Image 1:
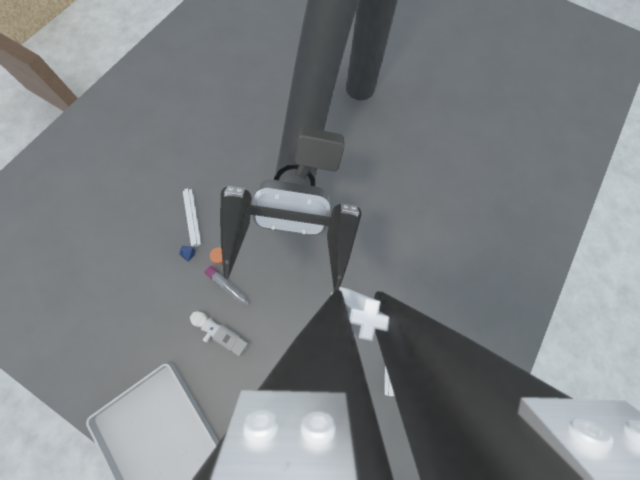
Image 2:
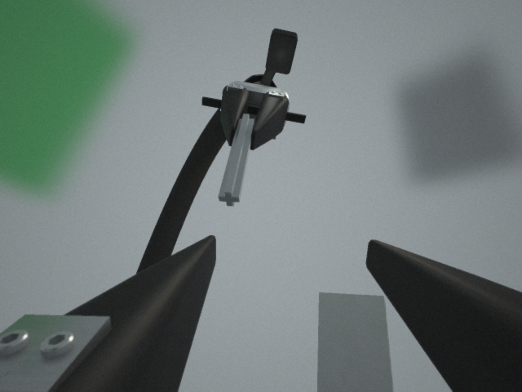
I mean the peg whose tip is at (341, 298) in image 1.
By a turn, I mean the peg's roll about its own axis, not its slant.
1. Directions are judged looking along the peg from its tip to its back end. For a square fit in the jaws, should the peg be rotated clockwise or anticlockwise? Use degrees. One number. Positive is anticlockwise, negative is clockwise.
-11

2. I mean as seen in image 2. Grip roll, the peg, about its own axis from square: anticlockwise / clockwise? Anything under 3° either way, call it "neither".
Anticlockwise
